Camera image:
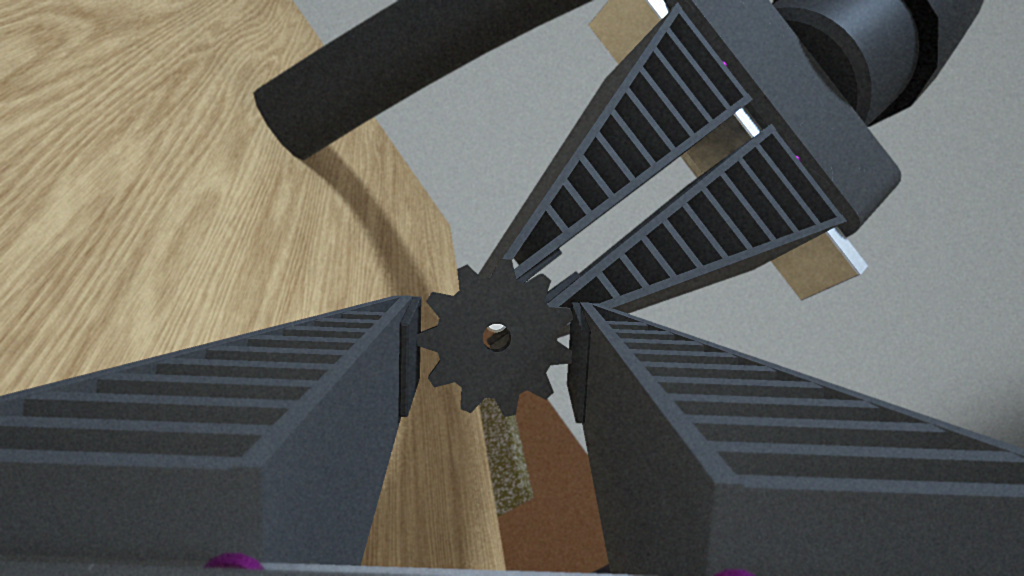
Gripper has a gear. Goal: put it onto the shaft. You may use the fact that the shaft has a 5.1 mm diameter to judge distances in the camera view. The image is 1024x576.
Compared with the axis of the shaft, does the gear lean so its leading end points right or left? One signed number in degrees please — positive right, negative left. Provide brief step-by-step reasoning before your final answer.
Leading end at [495, 335]
10 mm back along its center line: [497, 338]
If it were straight, that would be at [495, 338]
The difference has a component of 2.3 px right
At about 5.34 px/mm, that's 2.3 / 5.34 = 0.4 mm
Its tail end leans asin(0.4 / 10) = 2° that way, so its leading end points left
Answer: -2
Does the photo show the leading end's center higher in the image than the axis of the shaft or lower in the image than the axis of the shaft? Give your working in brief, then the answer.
Leading end at [495, 335], shaft at [495, 320]
Gap along the axis ≈ 8.9 mm
Pushed straight on, it lands at [495, 333]
Its miss has a component of 13.3 px down in the image
Scale that way ≈ 4.73 px/mm
Offset = 13.3 / 4.73 = 2.8 mm
Answer: lower
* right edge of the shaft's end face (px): [505, 320]
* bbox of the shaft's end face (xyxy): [486, 311, 505, 329]
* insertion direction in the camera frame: [-0.02, 0.01, 1.00]
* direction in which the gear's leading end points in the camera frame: [-0.06, 0.00, 1.00]
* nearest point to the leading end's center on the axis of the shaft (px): [495, 321]
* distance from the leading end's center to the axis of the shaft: 2.8 mm
